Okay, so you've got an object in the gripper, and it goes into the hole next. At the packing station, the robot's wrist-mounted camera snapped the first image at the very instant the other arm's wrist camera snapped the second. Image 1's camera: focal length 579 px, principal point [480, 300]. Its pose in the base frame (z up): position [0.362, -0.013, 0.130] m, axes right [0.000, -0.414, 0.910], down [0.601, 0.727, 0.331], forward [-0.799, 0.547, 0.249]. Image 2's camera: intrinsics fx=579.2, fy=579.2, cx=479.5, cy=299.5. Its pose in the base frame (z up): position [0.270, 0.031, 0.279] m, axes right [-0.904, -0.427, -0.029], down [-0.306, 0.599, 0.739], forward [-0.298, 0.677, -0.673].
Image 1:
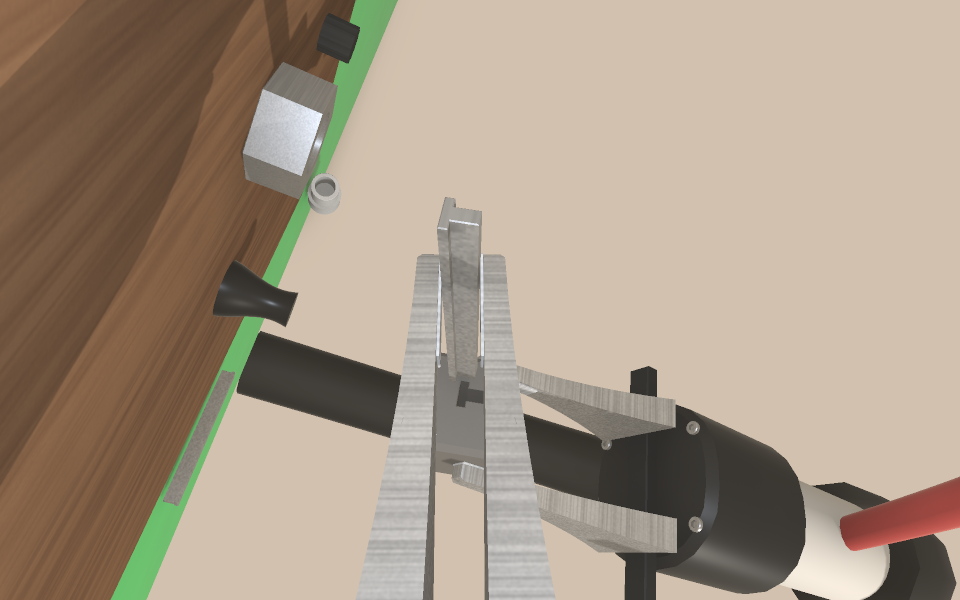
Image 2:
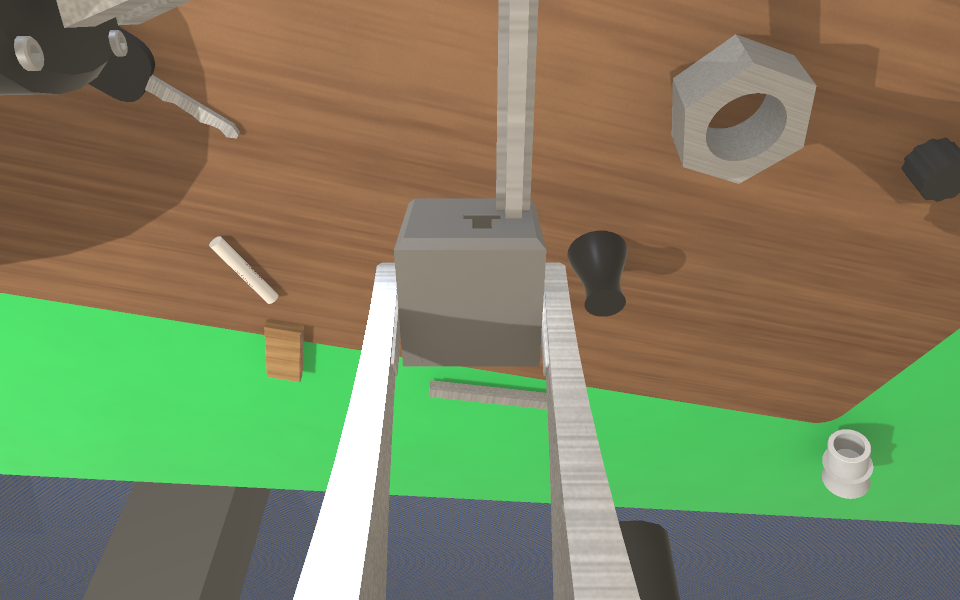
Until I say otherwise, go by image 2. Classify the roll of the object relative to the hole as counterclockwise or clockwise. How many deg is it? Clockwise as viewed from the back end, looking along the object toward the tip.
clockwise, 1.4°

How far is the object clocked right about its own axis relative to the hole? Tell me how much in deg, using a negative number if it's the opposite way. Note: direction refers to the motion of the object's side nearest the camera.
-1.4

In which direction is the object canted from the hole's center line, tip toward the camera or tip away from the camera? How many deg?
toward, 2.6°

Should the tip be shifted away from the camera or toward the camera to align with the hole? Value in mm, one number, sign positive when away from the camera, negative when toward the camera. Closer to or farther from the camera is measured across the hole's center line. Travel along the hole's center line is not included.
-3.8

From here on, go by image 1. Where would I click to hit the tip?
[464, 371]

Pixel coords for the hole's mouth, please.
[471, 395]

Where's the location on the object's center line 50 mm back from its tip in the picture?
[462, 291]

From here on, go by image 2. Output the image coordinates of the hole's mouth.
[482, 221]

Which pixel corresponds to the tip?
[513, 213]

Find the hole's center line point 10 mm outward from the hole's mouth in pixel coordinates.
[482, 176]

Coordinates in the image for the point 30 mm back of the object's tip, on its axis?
[517, 70]

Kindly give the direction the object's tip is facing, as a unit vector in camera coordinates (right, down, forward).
[0.00, 0.90, 0.44]

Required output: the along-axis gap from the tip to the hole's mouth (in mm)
0.3 mm

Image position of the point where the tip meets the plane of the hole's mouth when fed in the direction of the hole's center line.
[513, 215]

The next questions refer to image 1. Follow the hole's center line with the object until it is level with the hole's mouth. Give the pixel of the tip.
[463, 372]

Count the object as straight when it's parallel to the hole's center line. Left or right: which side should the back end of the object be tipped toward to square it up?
Right

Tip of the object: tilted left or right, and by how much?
Right by 2.6°
